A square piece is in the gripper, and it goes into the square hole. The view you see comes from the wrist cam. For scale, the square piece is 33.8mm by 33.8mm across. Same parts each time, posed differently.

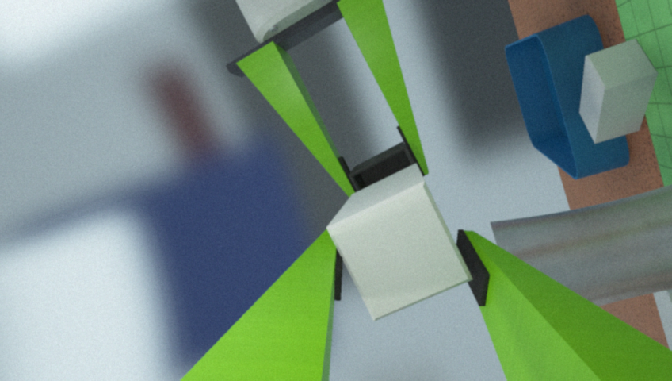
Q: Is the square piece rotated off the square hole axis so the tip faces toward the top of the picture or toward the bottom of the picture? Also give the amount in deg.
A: down, 2°

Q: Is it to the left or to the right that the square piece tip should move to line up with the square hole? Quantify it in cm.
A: left, 0.35 cm

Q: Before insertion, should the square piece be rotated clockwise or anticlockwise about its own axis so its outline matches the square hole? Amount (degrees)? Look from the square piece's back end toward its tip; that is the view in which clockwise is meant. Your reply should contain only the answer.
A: anticlockwise, 1°

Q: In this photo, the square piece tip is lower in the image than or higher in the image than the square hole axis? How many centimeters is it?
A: lower, 0.16 cm
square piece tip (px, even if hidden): (399,210)
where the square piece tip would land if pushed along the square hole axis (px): (397,191)

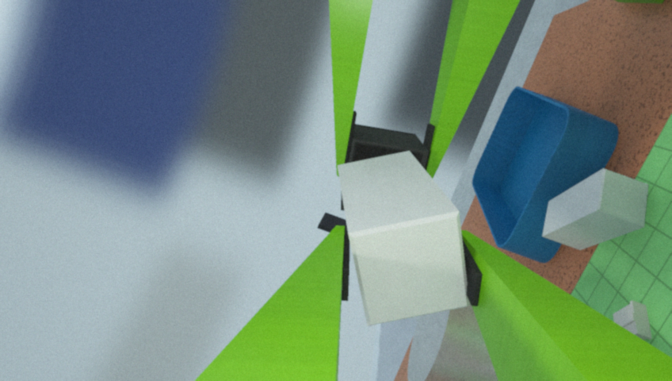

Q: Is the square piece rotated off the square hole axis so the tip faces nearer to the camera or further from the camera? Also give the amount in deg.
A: nearer, 2°

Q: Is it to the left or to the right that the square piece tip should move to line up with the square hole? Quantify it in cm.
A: right, 0.34 cm

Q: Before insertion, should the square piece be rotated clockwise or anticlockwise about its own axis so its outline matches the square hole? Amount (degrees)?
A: clockwise, 20°

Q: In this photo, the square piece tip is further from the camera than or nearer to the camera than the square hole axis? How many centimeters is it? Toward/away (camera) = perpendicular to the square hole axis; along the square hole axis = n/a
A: nearer, 0.14 cm
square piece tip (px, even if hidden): (378,191)
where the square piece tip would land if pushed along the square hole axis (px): (376,180)
